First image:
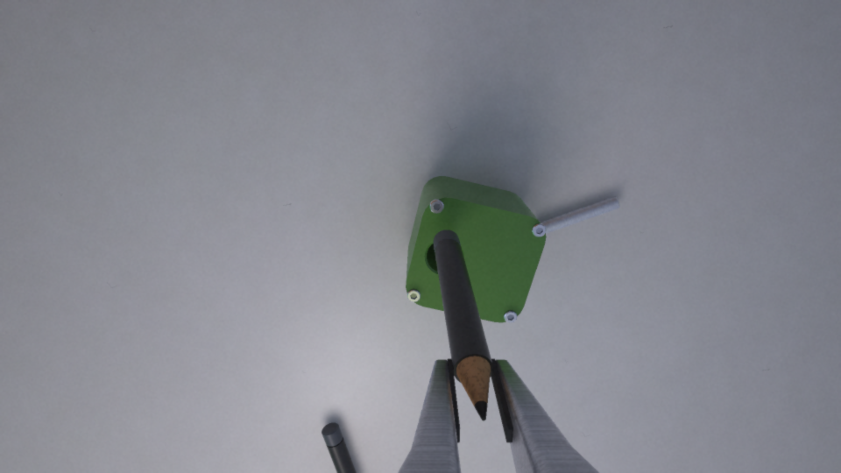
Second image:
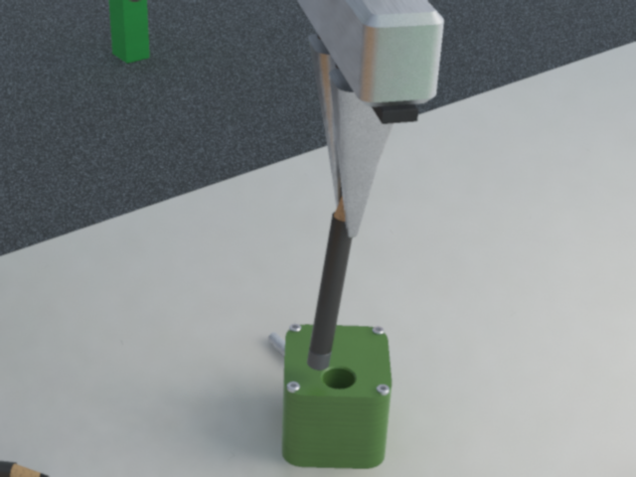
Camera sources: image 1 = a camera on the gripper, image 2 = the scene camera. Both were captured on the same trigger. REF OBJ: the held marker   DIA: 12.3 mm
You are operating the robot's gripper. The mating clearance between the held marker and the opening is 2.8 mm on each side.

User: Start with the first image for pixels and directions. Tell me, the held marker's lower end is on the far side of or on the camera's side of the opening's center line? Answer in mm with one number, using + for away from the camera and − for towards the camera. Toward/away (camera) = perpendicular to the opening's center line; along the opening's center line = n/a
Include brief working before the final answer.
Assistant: The first image: leading end at x=446, y=240, opening at x=444, y=256
The second image: leading end at x=317, y=364, opening at x=338, y=377
Let g be the gap along the axis, d the offset away from the first image's camera, and s the offset to the right in the first image
s ≈ 1.9 mm
In the first image it looks -7.5 mm out along the axis: 0.36 g + 0.93 d - 0.01 s = -7.5
In the second image it looks 5.9 mm out along the axis: 0.76 g + 0.28 d + 0.58 s = 5.9
Solving: g = 10.8 mm, d = -12.2 mm
=> -12.2

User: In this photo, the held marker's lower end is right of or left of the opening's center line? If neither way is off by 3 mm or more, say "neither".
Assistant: neither

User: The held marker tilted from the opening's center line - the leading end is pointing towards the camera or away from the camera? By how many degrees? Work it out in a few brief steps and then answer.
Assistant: Leading end at x=446, y=240
50 mm back along its center line: x=458, y=297
If it were straight, that would be at x=452, y=283
The difference has a component of 15.0 px away from the camera
At about 2.42 px/mm, that's 15.0 / 2.42 = 6.2 mm
Its rear end leans asin(6.2 / 50) = 7° that way, so its leading end points towards the camera
=> Towards, 7°

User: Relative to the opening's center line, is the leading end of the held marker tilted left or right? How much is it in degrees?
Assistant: Left, 1°

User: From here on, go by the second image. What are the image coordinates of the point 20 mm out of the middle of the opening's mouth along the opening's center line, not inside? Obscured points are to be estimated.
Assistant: x=340, y=348

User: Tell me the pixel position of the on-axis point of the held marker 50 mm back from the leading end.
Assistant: x=331, y=286

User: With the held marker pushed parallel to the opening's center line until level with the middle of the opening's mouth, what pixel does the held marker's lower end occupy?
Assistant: x=317, y=380

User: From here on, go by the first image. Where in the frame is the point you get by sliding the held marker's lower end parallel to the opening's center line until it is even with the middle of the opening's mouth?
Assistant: x=444, y=233

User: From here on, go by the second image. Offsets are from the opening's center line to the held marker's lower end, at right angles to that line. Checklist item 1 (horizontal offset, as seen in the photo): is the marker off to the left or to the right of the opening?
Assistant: Left

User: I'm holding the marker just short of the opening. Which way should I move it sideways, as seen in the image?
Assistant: Right.
